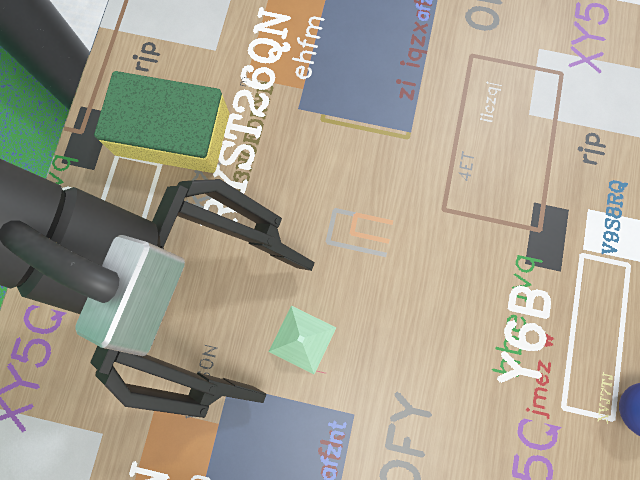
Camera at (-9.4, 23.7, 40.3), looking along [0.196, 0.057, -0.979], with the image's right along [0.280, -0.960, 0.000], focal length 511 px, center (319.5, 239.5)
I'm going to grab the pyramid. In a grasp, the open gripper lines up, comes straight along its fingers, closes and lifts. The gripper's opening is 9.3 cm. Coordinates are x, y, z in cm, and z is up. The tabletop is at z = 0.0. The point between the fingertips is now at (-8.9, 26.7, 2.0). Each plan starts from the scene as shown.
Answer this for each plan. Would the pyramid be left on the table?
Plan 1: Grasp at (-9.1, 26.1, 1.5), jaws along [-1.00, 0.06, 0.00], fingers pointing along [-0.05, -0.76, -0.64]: Yes.
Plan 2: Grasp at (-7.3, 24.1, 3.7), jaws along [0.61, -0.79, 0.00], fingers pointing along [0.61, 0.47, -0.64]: Yes.
